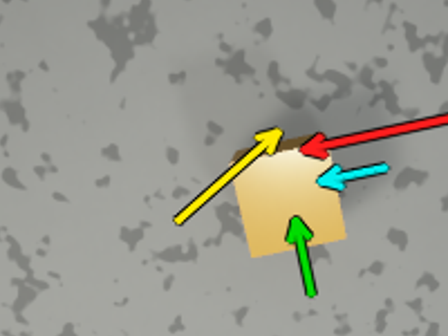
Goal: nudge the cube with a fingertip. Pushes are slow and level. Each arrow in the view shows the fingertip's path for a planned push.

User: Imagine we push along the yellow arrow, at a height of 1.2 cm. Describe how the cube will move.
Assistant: It slides, and turns clockwise by about 50° (seen from above).
